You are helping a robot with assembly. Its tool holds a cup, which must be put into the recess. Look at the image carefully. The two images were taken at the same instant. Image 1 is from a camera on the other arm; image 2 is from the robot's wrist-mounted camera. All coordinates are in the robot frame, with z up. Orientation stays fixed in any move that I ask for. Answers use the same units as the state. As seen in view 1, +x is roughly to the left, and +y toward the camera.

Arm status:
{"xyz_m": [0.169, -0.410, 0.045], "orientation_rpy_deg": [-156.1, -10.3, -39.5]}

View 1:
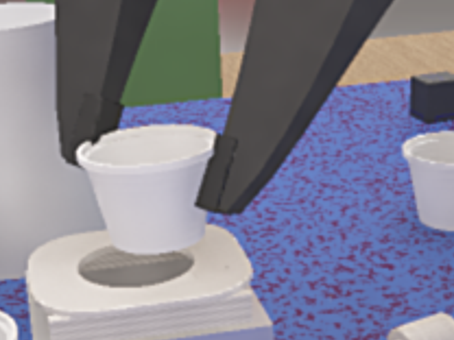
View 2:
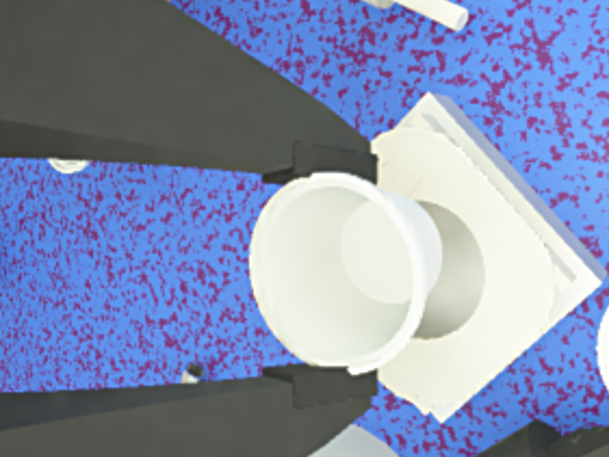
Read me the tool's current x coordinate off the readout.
0.169 m

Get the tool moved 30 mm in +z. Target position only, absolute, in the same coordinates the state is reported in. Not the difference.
[0.169, -0.410, 0.075]
